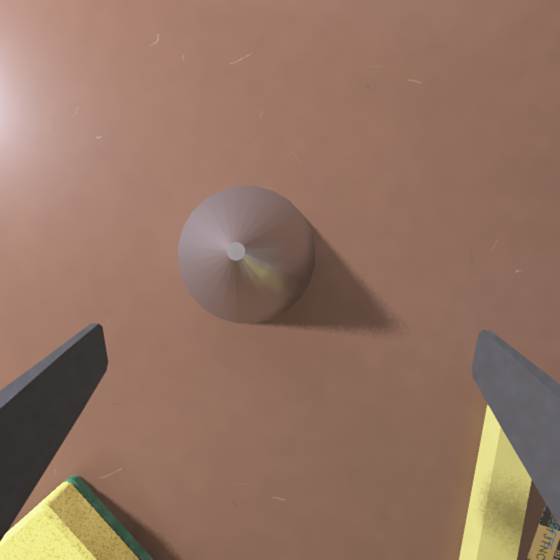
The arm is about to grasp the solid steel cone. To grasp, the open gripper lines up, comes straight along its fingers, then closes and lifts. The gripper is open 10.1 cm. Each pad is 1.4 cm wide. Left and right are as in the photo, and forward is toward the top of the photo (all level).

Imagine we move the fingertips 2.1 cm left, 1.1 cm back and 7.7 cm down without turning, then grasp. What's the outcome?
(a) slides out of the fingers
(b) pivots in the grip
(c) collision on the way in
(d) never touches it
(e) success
d

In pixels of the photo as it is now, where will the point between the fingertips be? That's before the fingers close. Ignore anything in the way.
(243, 341)

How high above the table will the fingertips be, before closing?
0.9 cm

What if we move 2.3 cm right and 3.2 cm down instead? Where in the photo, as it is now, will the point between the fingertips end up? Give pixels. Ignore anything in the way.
(355, 331)

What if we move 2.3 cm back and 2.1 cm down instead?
(288, 406)

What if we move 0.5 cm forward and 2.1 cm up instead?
(288, 342)
